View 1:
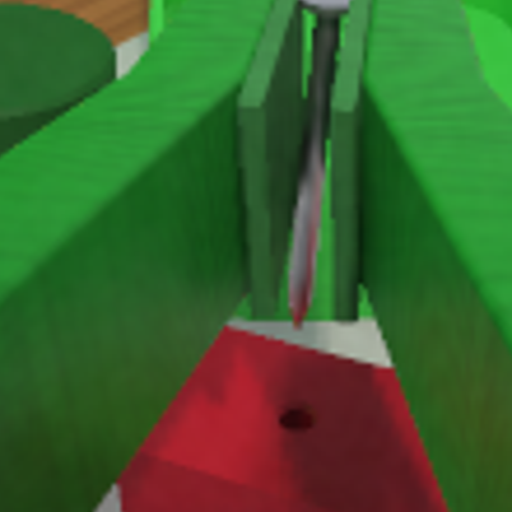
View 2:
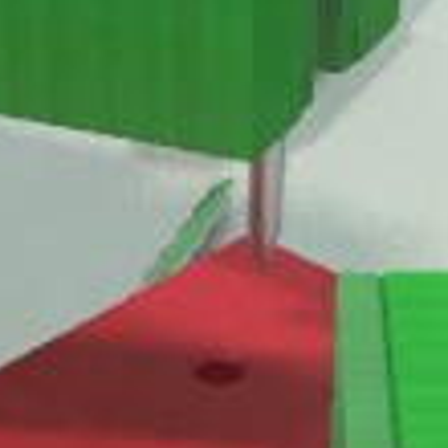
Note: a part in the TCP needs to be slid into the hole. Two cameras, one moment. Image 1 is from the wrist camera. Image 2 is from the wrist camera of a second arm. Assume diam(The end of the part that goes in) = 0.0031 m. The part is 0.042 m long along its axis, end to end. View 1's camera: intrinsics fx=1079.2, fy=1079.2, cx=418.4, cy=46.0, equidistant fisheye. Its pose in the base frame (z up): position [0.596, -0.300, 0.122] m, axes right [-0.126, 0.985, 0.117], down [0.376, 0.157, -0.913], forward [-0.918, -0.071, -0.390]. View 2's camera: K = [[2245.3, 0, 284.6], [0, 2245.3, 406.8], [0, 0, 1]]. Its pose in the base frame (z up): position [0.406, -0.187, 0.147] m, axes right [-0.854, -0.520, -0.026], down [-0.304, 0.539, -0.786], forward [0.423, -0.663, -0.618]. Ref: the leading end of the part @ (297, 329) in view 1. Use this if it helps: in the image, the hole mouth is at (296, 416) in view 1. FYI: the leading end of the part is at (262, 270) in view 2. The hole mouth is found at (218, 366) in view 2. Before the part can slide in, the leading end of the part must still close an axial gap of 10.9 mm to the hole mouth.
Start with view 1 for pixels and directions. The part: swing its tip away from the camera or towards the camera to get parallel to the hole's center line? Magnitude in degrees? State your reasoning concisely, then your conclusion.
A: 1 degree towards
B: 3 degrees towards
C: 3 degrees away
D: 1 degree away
Tip at (297, 329)
30 mm back along its center line: (319, 103)
If it were straight, that would be at (295, 108)
The difference has a component of 6.2 px away from the camera
At about 3.85 px/mm, that's 6.2 / 3.85 = 1.6 mm
Its back end leans asin(1.6 / 30) = 3° that way, so its tip points towards the camera
So: C
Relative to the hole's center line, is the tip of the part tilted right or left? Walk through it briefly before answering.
Tip at (297, 329)
30 mm back along its center line: (319, 103)
If it were straight, that would be at (295, 108)
The difference has a component of 23.7 px right
At about 9.04 px/mm, that's 23.7 / 9.04 = 2.6 mm
Its back end leans asin(2.6 / 30) = 5° that way, so its tip points left
So: left
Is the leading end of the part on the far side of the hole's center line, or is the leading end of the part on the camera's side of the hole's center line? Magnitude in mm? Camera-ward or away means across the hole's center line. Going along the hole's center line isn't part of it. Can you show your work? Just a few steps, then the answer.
View 1: tip at (297, 329), hole at (296, 416)
View 2: tip at (262, 270), hole at (218, 366)
Let g be the gap along the axis, d the offset away from view 1's camera, and s the offset to the right in view 1
s ≈ 0.3 mm
In view 1 it looks 10.8 mm out along the axis: 0.75 g + 0.66 d = 10.8
In view 2 it looks 3.7 mm across the axis (right is positive): 0.94 d - 0.33 s = 3.7
Solving: g = 10.8 mm, d = 4.0 mm
So: far side, 4.0 mm
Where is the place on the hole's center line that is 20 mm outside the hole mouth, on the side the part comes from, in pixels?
(294, 287)
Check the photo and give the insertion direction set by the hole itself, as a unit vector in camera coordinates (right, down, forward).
[-0.05, 0.93, 0.37]
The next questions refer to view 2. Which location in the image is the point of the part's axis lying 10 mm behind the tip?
(267, 173)
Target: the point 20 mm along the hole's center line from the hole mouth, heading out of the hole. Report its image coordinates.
(219, 166)
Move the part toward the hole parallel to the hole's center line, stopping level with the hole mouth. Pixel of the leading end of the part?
(260, 377)
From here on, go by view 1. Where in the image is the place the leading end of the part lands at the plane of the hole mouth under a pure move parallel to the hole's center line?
(298, 396)
